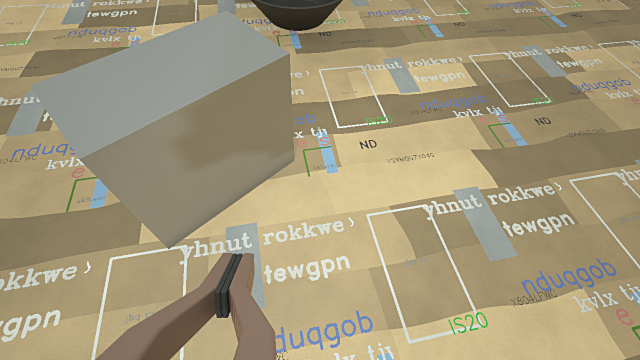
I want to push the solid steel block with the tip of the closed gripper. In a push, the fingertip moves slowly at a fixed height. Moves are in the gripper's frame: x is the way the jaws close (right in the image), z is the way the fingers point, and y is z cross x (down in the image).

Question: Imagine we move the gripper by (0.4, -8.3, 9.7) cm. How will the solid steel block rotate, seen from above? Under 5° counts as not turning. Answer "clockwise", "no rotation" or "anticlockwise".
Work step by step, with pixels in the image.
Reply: The push goes from (238, 264) to (271, 82).
In the image, it goes mostly up.
The center of mass is at (196, 132). Projected to the push's height, it's at (187, 111).
The push's line passes right of the center of mass.
Pushing up, right of the center of mass, turns it counterclockwise.
Answer: anticlockwise
